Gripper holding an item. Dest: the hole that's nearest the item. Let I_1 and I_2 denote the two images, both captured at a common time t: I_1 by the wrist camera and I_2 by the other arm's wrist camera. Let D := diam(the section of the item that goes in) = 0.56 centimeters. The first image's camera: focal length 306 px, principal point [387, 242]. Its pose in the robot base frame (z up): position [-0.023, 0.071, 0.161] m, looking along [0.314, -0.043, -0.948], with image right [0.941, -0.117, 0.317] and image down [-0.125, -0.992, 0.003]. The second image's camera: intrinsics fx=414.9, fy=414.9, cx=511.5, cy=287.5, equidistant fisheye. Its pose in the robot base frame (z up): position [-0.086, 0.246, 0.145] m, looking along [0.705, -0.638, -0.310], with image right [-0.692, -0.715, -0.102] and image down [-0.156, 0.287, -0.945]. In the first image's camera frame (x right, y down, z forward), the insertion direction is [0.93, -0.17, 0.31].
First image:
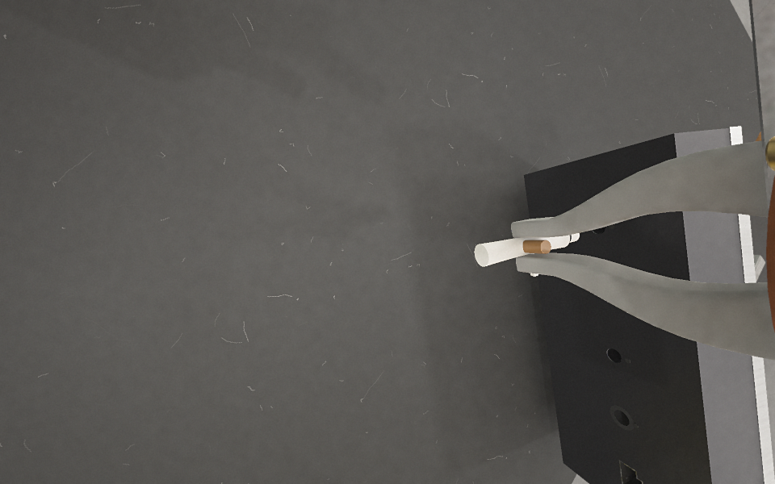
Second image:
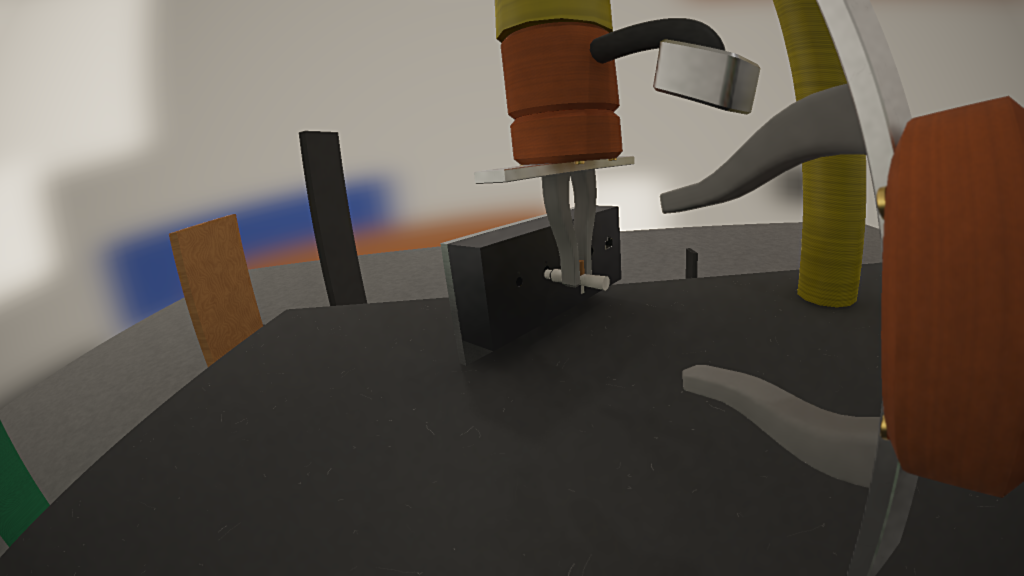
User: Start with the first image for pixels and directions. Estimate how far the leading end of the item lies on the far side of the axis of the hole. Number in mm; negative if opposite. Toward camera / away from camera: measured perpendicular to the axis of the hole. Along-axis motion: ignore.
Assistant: -8.9
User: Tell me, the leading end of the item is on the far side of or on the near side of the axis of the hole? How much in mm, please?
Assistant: 8.9 mm to the near side
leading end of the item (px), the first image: [573, 234]
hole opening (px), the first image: [598, 227]
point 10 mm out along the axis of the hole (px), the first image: [581, 230]
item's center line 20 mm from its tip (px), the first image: [533, 243]
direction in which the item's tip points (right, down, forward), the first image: [0.93, -0.18, 0.31]
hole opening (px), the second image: [519, 281]
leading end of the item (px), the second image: [546, 273]
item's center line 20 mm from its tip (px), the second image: [572, 278]
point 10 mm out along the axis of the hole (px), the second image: [530, 283]
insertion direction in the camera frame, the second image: [-0.73, -0.14, 0.67]
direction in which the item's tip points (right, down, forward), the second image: [-0.73, -0.14, 0.67]
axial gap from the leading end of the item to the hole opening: 25.5 mm
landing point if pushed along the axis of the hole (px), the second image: [517, 269]
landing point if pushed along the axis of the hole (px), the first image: [618, 224]
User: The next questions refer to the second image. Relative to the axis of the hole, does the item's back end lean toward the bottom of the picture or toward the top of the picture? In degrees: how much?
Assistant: 0.1 deg down
